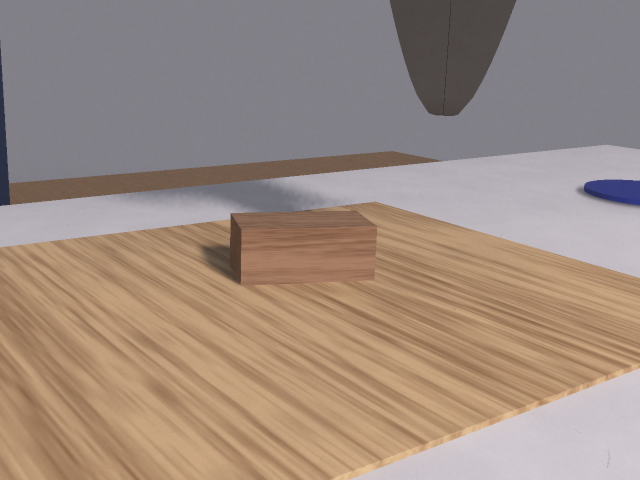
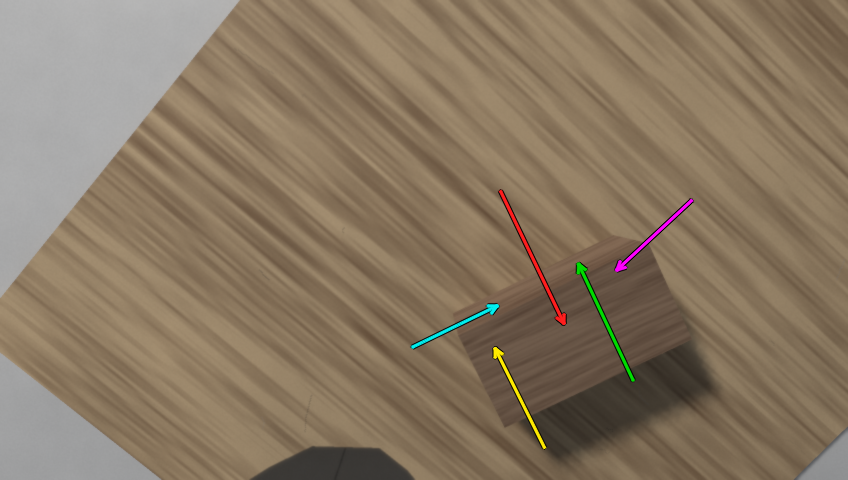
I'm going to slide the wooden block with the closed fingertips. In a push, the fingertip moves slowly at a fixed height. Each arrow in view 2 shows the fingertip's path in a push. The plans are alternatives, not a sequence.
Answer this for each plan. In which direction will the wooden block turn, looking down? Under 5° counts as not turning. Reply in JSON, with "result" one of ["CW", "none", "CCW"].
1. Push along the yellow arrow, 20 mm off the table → {"result": "CW"}
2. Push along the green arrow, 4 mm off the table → {"result": "CCW"}
